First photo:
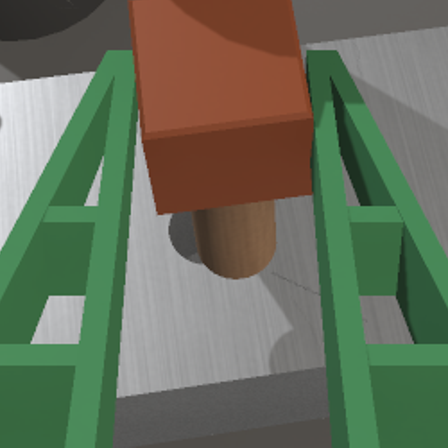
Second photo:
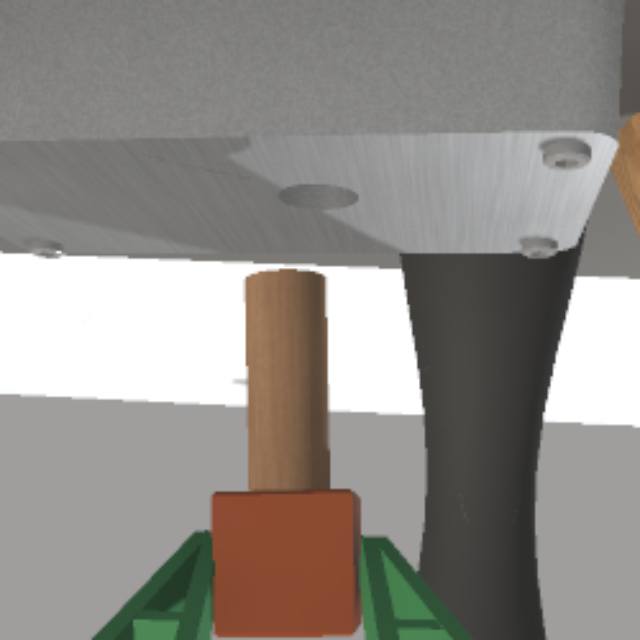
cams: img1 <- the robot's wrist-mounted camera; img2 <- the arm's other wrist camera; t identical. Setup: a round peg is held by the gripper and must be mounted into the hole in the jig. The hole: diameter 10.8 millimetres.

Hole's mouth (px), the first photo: (207, 228)
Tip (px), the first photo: (236, 241)
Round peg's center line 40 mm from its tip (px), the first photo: (219, 75)
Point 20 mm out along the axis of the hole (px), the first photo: (206, 158)
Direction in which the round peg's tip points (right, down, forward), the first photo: [0.05, 0.57, 0.82]
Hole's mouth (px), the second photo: (318, 197)
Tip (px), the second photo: (285, 279)
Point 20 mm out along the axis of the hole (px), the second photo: (313, 348)
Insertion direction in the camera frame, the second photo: [0.03, -1.00, -0.02]
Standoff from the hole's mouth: 12.9 mm
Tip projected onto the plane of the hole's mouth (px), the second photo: (288, 175)
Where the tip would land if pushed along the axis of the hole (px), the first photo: (235, 283)
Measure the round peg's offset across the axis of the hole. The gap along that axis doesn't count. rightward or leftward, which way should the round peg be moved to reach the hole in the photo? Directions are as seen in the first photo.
leftward
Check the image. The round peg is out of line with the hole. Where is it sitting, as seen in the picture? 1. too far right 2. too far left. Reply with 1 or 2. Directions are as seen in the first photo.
1
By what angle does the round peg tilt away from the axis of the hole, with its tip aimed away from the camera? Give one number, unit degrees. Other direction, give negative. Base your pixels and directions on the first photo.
0.5
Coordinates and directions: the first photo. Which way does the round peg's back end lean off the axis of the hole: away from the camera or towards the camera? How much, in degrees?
Towards, 0.5°
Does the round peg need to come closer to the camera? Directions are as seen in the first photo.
No.
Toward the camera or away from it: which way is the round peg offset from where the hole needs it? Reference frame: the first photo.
Toward
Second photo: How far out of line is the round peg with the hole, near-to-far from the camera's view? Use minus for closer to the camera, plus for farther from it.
-8.1 mm
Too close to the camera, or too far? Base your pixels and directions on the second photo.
Too close.
